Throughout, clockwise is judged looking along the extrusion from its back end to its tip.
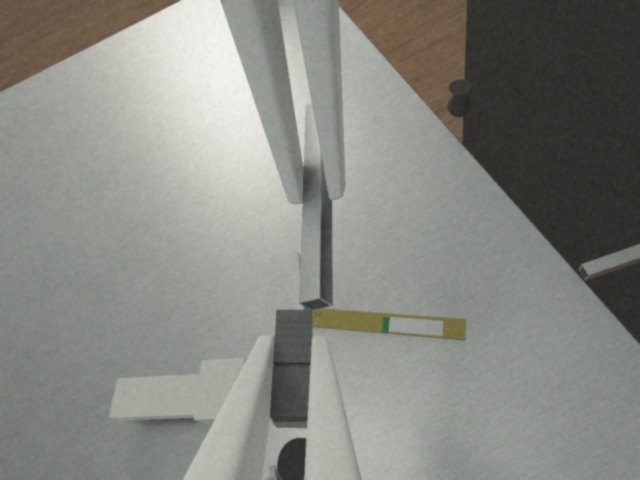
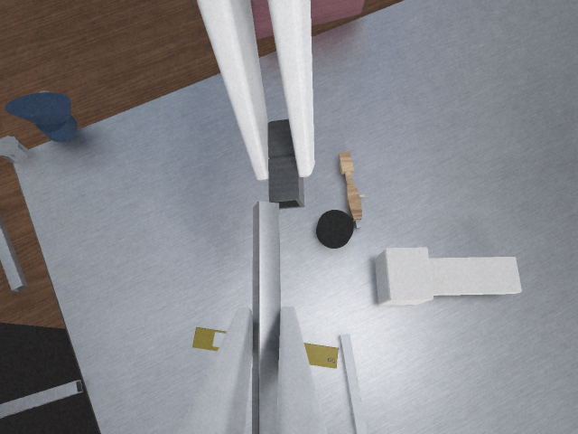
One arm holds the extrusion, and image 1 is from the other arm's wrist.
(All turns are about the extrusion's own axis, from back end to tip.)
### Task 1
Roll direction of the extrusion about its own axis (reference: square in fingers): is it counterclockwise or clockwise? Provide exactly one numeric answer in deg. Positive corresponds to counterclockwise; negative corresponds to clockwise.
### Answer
-21
